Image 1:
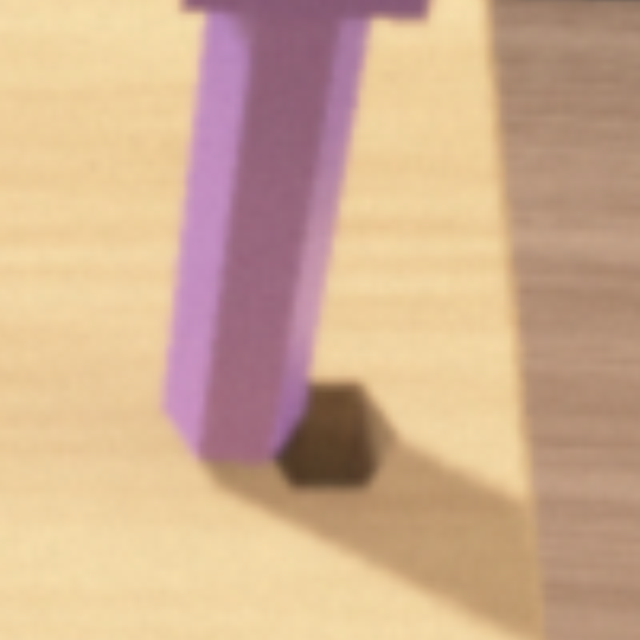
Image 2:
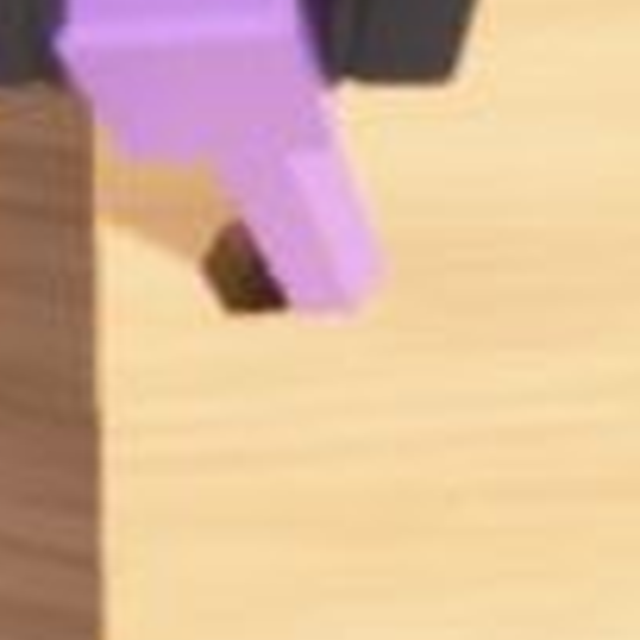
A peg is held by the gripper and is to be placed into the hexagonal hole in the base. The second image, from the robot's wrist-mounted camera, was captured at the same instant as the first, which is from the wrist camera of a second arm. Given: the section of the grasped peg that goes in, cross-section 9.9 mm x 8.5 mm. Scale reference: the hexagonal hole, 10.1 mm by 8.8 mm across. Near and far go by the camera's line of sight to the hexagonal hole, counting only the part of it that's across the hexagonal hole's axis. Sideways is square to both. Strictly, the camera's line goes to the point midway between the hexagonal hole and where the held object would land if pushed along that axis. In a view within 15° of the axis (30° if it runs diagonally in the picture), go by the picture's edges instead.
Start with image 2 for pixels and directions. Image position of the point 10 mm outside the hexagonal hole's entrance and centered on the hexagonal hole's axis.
x=239, y=236
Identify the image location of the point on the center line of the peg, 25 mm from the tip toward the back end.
x=290, y=185
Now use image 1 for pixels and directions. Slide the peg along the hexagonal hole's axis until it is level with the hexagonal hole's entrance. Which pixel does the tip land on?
x=230, y=422
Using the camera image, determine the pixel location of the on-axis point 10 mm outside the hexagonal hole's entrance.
x=338, y=361
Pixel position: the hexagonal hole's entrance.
x=326, y=434
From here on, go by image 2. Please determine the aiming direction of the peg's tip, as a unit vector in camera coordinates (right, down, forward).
[0.16, 0.23, 0.96]
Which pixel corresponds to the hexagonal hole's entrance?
x=254, y=267
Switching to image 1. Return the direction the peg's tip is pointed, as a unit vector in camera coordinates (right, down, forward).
[-0.08, 0.61, 0.79]
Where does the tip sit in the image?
x=232, y=408
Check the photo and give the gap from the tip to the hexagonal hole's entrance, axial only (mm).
2.0
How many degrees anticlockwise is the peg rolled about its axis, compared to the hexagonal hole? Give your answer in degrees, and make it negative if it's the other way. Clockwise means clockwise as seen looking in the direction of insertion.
-2
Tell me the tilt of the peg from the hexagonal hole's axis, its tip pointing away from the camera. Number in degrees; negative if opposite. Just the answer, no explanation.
0
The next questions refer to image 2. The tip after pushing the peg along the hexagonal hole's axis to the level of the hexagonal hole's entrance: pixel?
x=329, y=273
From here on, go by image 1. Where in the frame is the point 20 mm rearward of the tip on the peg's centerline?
x=254, y=252
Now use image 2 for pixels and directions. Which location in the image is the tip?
x=327, y=267
